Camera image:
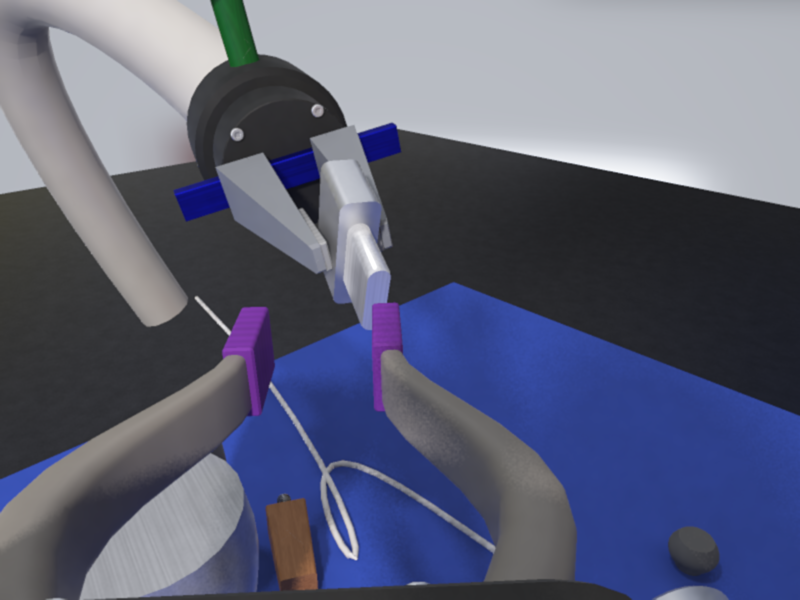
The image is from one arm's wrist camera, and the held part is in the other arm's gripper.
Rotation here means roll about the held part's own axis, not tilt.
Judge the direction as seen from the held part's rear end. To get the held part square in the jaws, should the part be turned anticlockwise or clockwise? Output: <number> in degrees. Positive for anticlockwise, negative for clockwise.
-12.3
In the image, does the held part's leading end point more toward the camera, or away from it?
Toward
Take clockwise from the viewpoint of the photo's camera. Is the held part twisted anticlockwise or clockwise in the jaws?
Clockwise
